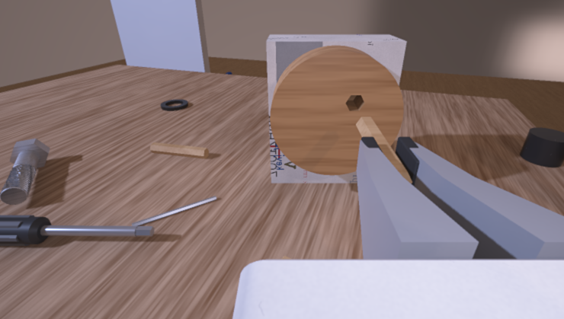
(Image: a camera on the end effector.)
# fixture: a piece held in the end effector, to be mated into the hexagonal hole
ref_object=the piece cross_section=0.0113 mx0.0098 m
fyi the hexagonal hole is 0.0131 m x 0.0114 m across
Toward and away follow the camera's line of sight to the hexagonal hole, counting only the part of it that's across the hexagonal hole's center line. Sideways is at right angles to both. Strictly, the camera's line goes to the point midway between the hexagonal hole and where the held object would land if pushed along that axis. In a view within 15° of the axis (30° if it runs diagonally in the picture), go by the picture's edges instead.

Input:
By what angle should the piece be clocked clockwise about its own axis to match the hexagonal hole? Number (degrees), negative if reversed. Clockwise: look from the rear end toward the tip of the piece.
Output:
0.0

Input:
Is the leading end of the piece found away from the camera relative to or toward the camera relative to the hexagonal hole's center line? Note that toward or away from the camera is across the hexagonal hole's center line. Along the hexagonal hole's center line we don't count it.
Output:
away

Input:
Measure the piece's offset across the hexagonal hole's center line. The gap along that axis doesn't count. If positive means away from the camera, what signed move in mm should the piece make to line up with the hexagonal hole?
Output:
-4 mm

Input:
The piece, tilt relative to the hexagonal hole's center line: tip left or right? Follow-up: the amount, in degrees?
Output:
0.0°

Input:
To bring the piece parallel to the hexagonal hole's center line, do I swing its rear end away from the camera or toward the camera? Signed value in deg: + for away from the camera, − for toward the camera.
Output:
0.0
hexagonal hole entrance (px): (355, 103)
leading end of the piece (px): (365, 124)
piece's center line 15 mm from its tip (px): (371, 135)
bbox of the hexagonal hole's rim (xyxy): [345, 94, 364, 110]
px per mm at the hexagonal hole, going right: 1.5
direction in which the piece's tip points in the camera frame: [0.00, -0.46, 0.89]
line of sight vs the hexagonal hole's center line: 22.8°
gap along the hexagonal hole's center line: 27 mm
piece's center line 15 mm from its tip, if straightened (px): (371, 135)
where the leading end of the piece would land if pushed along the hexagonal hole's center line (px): (356, 108)
